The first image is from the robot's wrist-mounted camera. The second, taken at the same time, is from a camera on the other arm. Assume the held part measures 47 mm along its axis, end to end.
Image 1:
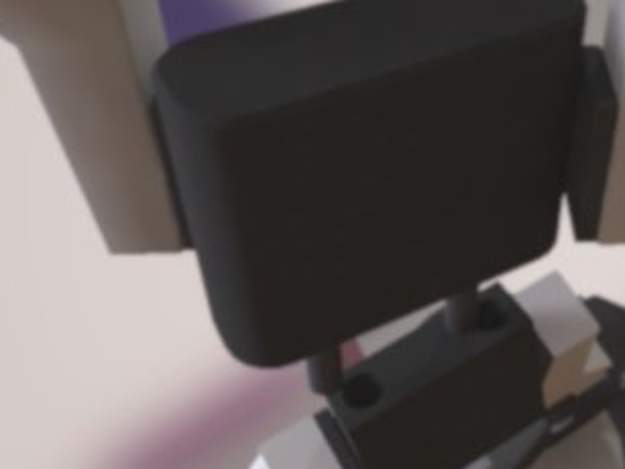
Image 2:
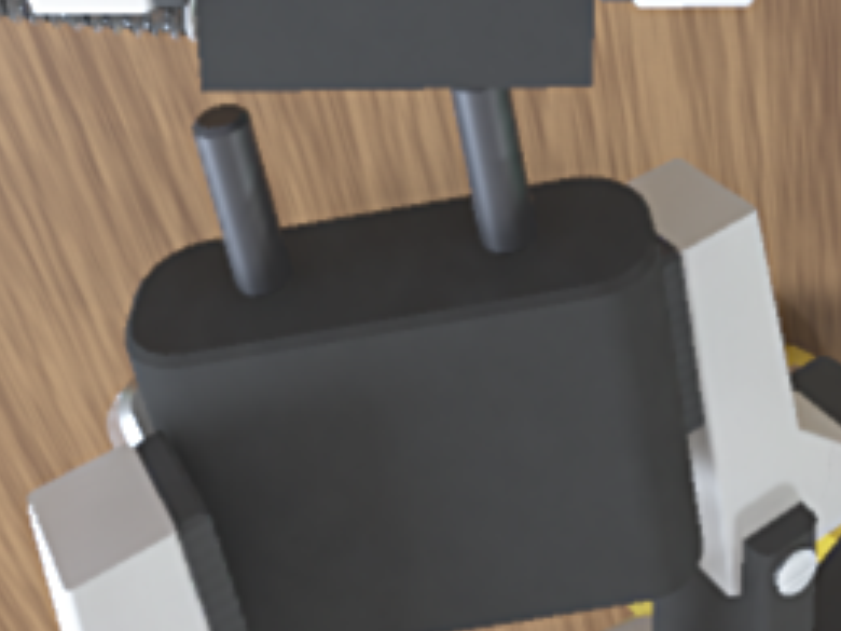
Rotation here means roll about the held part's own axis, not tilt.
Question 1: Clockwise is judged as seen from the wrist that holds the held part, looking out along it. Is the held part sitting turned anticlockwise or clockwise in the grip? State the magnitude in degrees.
28° anticlockwise
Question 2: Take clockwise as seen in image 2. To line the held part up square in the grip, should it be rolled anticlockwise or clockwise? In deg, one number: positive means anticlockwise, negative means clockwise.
+28
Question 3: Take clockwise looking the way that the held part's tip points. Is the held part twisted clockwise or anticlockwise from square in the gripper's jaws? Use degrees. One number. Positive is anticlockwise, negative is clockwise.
+28
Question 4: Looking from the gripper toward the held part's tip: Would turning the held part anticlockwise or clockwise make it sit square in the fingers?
Clockwise
